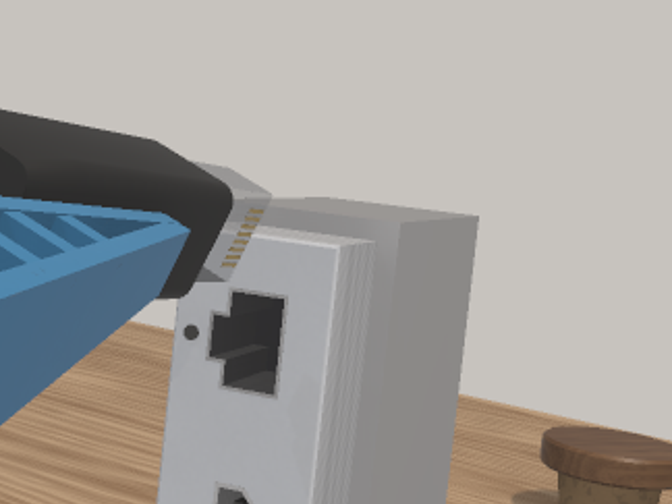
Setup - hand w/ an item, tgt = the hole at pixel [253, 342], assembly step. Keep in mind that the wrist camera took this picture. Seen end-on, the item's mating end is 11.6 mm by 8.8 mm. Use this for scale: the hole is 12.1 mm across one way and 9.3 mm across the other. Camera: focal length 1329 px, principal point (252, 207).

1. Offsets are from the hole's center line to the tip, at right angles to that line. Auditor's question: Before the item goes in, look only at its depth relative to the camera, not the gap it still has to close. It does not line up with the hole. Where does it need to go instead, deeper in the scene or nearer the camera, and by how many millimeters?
Deeper in the scene, 4.8 mm

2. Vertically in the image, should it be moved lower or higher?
Lower

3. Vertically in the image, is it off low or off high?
High

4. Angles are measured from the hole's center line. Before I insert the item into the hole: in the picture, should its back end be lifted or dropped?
Dropped

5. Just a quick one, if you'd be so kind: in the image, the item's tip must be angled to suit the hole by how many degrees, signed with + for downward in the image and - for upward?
-5°

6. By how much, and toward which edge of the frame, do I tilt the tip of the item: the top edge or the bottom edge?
5° toward the top edge

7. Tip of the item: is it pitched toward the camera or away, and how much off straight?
Toward, 3°

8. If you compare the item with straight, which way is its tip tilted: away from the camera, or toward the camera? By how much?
Toward the camera, 3 degrees

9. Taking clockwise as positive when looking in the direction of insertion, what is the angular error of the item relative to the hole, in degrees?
22°
